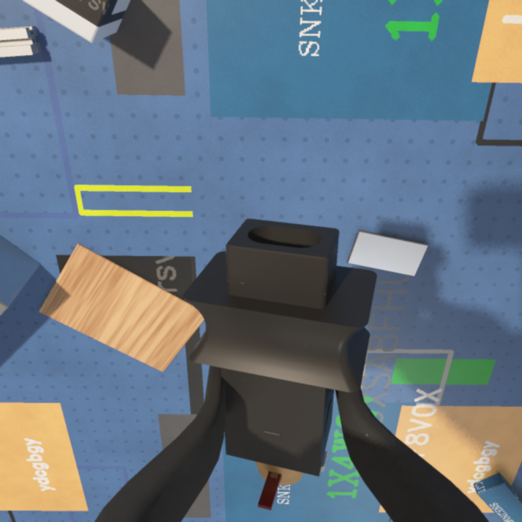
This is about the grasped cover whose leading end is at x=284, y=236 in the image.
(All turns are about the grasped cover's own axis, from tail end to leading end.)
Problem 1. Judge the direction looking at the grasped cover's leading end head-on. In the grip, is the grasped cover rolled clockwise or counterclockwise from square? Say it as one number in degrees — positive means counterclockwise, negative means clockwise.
-16
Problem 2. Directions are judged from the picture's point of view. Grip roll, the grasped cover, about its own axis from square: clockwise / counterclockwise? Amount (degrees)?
16° clockwise
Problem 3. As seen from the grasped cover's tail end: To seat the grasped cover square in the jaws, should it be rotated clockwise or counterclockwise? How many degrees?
16° clockwise
